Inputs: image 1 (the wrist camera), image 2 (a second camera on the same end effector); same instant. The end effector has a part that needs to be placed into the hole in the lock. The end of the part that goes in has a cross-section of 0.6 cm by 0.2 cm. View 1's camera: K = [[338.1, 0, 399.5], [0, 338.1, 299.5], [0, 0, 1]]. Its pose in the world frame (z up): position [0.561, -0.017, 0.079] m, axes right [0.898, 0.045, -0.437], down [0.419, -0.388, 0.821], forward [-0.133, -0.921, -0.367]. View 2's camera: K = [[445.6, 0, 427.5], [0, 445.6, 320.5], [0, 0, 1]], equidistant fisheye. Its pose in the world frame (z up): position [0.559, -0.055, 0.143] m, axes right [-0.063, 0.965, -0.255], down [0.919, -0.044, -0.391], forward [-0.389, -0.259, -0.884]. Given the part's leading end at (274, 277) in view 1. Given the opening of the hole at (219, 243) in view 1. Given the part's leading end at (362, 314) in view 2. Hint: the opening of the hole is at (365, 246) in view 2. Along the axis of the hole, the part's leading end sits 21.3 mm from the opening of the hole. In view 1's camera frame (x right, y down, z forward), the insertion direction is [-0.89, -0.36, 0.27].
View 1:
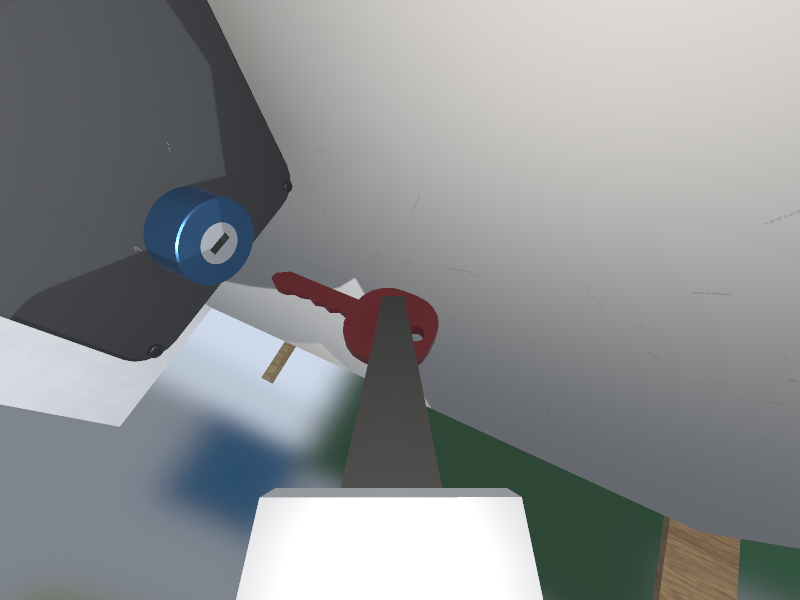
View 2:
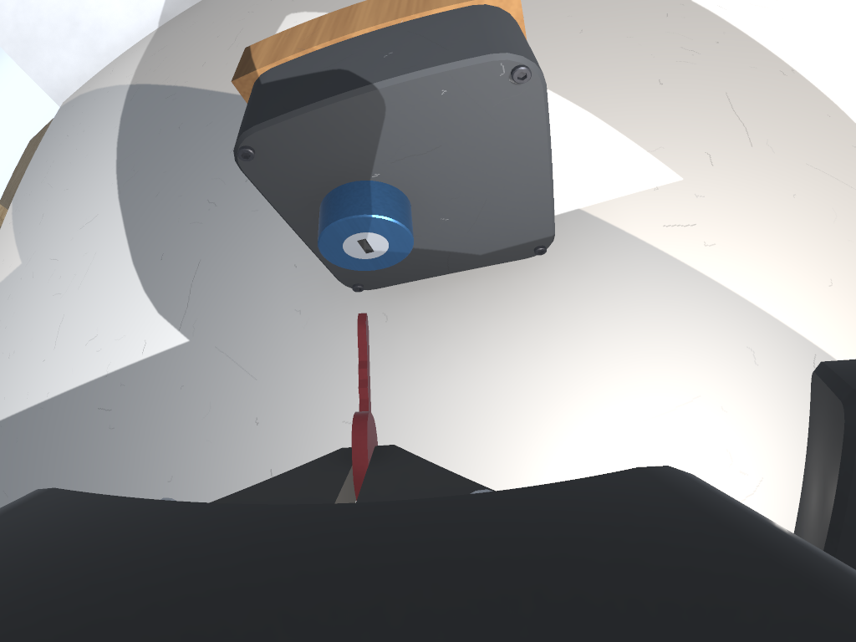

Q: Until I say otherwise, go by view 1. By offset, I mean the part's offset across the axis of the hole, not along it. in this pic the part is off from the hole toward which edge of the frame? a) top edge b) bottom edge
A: b

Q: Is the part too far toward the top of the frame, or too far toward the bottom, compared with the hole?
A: Too far toward the bottom

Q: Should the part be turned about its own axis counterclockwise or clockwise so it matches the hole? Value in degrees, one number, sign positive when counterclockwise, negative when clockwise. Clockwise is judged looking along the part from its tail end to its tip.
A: 15

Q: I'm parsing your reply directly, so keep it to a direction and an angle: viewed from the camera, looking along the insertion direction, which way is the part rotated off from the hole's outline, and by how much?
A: clockwise 15°

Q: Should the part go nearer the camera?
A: No
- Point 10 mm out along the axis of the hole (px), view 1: (247, 255)
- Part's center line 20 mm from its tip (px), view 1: (340, 305)
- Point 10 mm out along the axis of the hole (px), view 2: (366, 279)
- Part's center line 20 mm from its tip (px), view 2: (364, 398)
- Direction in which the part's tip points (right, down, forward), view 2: [-0.07, -0.91, 0.42]
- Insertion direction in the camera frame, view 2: [-0.08, -0.90, 0.42]
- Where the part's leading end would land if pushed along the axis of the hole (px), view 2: (361, 240)
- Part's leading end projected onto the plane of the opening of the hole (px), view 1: (212, 251)

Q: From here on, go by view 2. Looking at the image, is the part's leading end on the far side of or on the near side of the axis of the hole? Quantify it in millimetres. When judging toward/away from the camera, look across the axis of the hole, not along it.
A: 2.8 mm to the near side

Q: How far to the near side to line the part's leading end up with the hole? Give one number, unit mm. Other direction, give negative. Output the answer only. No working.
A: -2.8

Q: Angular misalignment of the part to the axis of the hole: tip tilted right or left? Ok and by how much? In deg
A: 0 deg

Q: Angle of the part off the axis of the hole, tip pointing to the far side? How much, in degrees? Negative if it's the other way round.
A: 0

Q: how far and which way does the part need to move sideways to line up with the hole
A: 1.0 mm right

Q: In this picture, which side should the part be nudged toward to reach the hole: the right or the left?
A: It should be nudged toward the right.
